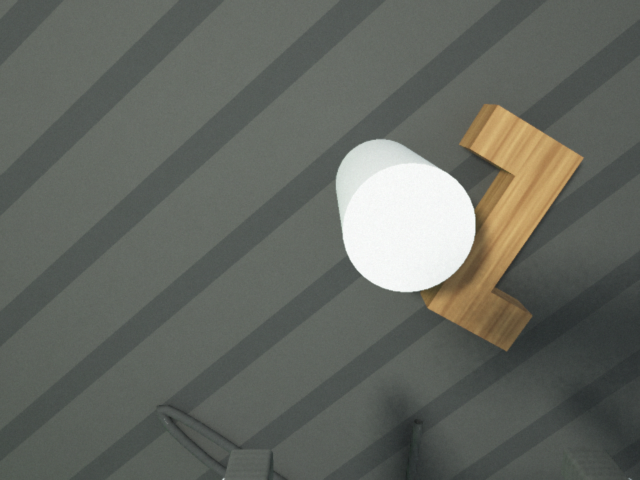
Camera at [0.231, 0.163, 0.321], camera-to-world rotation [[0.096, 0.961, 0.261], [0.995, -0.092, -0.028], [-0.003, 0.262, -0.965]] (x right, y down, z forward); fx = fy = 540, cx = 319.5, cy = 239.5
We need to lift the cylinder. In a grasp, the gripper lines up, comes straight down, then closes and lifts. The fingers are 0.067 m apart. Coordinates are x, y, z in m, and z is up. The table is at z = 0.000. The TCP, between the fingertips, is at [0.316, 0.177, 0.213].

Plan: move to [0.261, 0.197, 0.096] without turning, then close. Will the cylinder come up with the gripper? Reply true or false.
false

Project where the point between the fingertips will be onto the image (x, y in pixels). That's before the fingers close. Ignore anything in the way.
[411, 159]

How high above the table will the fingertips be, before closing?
0.096 m
